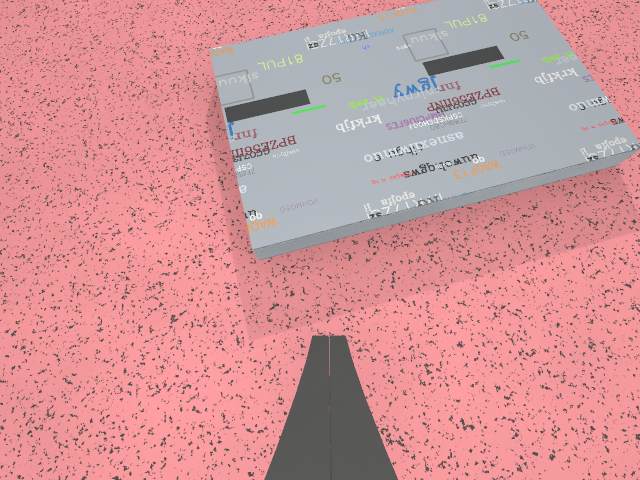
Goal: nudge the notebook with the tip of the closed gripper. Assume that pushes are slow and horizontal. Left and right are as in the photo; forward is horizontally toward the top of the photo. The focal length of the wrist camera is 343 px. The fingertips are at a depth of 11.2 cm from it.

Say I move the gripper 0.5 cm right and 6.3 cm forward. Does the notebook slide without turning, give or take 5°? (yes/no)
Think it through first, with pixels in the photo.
The push goes from (328, 349) to (340, 180).
In the photo, it goes mostly up.
The center of mass is at (405, 105).
The push's line passes left of the center of mass.
Pushing up, left of the center of mass, turns it clockwise.
Answer: no

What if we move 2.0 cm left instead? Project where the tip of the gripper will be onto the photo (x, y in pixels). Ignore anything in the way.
(266, 349)

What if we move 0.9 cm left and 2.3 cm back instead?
(298, 427)

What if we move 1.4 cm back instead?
(329, 398)
